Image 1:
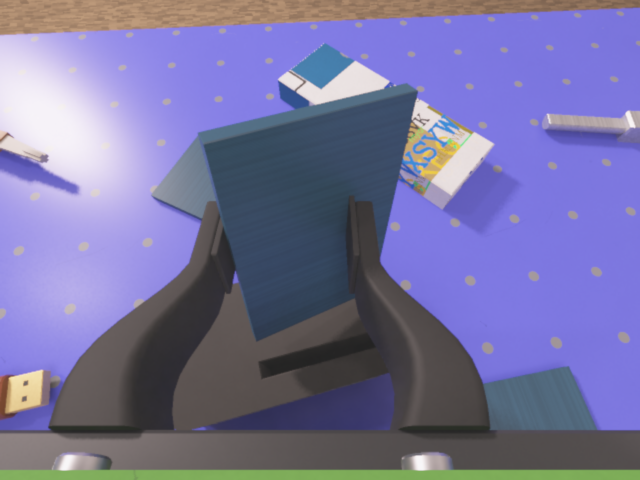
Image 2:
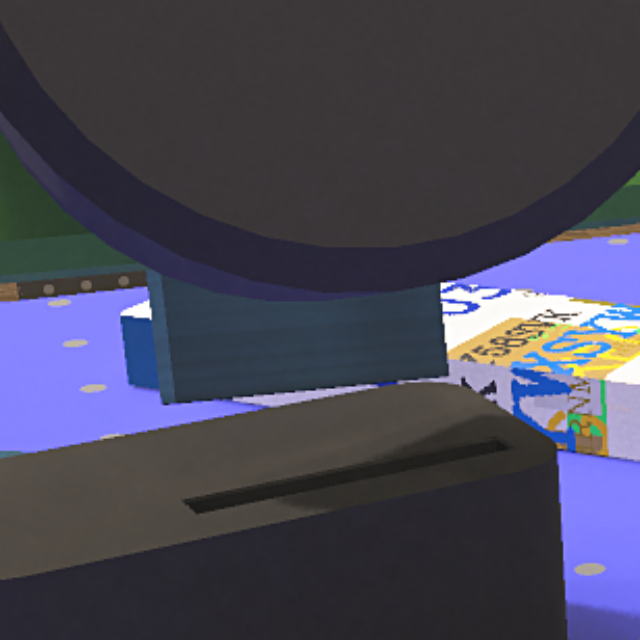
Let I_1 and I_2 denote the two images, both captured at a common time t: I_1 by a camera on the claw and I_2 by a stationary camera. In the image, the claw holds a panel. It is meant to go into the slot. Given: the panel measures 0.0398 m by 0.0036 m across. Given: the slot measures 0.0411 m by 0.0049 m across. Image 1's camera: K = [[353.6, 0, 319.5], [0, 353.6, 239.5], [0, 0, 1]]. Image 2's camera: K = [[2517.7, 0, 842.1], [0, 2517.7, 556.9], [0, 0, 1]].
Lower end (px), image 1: (315, 310)
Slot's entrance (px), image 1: (325, 352)
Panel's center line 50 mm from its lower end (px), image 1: (316, 183)
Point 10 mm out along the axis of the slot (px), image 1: (326, 348)
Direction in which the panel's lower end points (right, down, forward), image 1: [-0.01, 0.66, 0.75]
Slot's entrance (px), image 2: (352, 473)
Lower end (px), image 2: (311, 390)
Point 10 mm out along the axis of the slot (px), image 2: (346, 396)
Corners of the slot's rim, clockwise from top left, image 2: (184, 500), (496, 436), (512, 447), (198, 512)
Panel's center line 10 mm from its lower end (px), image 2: (302, 311)
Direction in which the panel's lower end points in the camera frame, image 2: [0.09, 0.99, 0.10]
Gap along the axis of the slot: 7.4 mm
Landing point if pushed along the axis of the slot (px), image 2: (316, 445)
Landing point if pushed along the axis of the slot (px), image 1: (315, 315)

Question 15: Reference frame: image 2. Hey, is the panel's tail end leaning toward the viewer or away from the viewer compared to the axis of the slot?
Away

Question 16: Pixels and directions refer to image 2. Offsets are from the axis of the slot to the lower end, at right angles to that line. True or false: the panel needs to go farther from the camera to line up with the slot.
False

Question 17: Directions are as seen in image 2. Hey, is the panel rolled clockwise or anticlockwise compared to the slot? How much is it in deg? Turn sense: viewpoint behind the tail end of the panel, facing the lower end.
Anticlockwise, 12°

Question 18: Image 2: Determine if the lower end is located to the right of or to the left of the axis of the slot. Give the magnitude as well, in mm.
Left, 4.2 mm

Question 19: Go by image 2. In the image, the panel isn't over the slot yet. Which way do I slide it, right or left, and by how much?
Right, 4.2 mm

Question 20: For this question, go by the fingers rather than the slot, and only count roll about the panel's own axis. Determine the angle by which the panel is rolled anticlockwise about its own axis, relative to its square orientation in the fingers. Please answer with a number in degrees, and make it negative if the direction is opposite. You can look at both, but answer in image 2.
27
